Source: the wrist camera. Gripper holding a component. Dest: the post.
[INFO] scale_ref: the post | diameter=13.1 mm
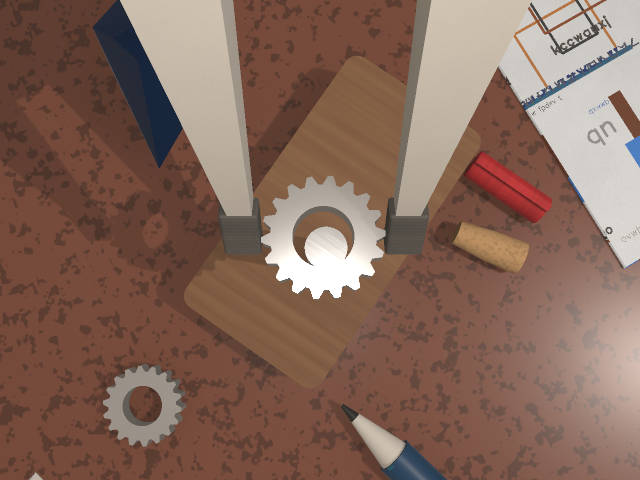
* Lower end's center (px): (323, 240)
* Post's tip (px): (326, 247)
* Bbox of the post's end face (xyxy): [304, 226, 347, 269]
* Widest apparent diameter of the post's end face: 43 px
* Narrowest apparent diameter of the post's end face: 42 px
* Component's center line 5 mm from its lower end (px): (323, 238)
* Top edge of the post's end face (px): (326, 226)
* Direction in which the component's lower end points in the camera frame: [0.00, 0.12, 0.99]
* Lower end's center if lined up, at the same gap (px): (327, 240)
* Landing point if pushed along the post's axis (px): (322, 248)
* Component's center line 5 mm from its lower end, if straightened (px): (323, 238)
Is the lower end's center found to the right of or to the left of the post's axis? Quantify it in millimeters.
1.0 mm left
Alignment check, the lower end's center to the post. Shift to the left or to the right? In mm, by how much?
1.0 mm right
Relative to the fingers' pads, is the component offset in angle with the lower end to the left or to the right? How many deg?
0°
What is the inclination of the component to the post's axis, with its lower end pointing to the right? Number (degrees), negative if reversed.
0
